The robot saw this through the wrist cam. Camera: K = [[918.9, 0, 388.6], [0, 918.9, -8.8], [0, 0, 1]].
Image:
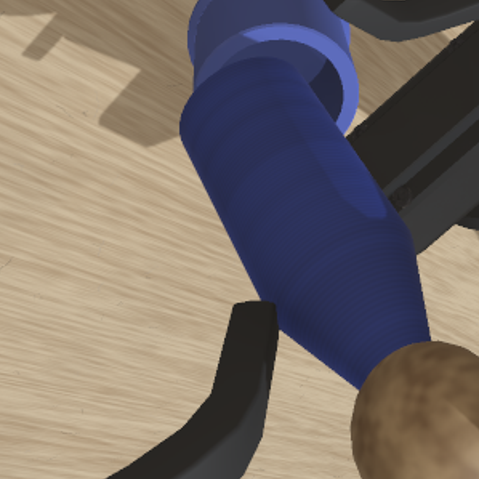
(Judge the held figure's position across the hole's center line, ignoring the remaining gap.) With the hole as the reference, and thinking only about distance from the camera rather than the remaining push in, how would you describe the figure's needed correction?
Further from the camera
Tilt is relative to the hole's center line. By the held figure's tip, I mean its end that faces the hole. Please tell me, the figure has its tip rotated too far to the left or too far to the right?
Too far to the left.
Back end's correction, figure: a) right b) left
b
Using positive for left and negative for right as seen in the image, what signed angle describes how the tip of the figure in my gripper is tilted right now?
18.9°
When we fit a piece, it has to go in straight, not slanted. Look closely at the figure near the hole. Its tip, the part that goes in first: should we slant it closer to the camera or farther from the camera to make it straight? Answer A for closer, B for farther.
B
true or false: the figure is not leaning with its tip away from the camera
true
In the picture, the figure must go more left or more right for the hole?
More right
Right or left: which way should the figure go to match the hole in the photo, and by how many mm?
Right, 6 mm
